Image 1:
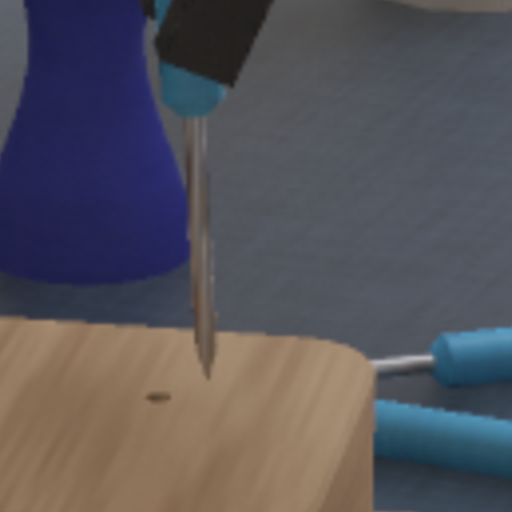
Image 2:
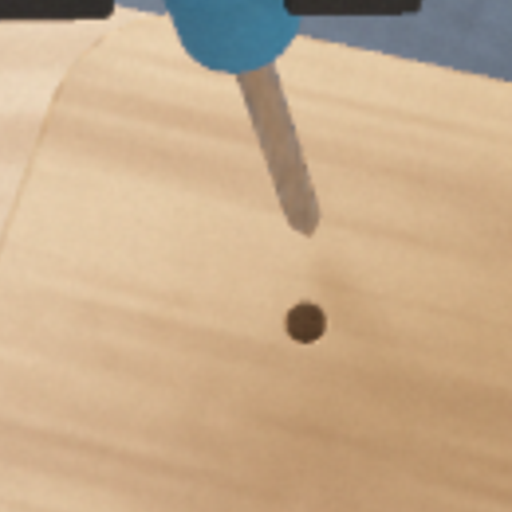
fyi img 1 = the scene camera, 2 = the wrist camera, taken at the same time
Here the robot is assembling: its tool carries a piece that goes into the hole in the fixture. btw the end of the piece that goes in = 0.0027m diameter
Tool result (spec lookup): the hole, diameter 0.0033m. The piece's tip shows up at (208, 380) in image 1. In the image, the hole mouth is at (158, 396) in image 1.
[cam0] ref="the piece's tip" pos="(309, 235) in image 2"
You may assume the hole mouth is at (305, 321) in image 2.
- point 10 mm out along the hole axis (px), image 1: (158, 320)
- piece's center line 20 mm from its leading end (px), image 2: (273, 124)
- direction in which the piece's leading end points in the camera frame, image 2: [0.15, 0.53, 0.83]
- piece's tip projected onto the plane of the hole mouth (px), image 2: (309, 247)
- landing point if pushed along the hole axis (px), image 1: (208, 396)
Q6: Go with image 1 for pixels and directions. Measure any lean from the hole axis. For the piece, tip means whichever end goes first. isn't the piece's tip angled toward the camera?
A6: yes
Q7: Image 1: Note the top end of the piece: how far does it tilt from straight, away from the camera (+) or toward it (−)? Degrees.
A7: 8°
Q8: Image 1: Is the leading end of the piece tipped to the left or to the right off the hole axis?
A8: right
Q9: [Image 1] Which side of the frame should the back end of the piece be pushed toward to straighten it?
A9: Right
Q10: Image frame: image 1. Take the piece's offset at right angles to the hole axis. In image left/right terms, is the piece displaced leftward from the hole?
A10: No
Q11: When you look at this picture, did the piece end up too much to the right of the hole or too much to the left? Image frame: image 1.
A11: right
